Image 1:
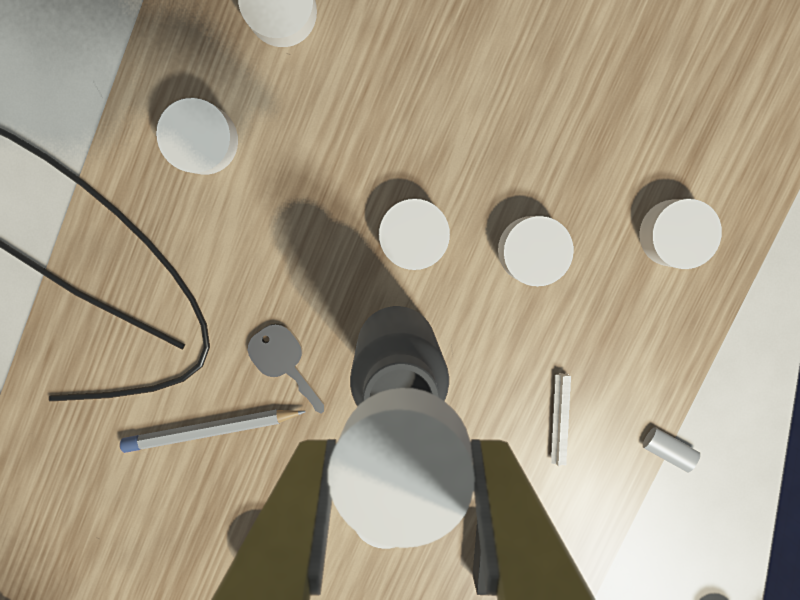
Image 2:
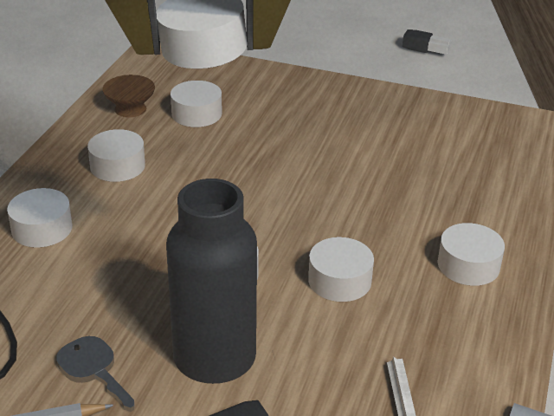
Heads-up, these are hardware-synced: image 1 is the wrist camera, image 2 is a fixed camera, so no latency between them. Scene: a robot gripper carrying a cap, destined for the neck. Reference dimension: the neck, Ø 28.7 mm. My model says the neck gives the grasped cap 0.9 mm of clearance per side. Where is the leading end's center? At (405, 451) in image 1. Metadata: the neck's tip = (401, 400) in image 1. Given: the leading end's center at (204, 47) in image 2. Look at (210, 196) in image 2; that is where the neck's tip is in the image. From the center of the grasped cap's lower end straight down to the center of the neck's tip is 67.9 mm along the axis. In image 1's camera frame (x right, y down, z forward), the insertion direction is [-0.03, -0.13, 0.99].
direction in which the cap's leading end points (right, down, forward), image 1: [0.06, -0.15, 0.99]
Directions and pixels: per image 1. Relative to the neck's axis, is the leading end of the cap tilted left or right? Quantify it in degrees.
right, 5°
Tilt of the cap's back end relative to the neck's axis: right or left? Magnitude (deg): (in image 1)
left, 5°
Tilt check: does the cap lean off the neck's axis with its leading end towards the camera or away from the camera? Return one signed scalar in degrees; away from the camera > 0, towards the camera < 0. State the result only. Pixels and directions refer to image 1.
-1
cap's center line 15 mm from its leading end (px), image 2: (200, 12)
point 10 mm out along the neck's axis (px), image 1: (401, 409)
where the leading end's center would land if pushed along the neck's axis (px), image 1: (399, 379)
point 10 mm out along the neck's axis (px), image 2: (210, 177)
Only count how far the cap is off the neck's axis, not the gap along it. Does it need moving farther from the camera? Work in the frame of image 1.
Yes.
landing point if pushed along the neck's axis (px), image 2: (208, 186)
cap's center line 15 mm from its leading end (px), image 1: (401, 477)
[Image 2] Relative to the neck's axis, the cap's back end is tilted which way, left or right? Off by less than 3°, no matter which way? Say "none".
left
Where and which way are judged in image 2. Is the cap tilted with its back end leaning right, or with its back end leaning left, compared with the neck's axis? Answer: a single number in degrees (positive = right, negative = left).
-5
